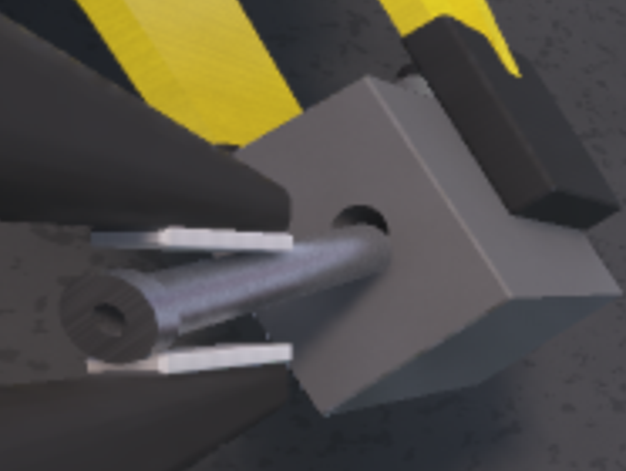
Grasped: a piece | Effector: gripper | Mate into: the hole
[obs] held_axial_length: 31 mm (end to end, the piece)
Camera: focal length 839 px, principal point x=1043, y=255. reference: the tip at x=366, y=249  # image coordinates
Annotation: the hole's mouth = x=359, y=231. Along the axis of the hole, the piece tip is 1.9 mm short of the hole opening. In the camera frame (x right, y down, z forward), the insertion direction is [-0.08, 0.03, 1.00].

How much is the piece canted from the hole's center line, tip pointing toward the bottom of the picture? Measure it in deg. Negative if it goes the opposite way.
-14.6
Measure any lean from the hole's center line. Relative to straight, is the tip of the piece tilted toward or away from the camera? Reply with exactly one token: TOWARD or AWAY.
TOWARD
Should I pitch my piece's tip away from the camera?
Yes.
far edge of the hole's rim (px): x=330, y=229
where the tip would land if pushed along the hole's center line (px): x=377, y=249
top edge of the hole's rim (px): x=362, y=204
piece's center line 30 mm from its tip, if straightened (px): x=135, y=236
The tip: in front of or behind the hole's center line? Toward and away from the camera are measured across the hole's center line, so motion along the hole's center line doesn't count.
in front
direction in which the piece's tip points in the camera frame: [-0.02, -0.22, 0.98]
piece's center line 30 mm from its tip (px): x=121, y=315
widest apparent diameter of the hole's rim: 58 px
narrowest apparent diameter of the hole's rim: 54 px
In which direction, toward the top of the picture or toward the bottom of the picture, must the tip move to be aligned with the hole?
up
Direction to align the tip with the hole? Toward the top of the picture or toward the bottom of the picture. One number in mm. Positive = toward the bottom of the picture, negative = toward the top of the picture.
-2.2
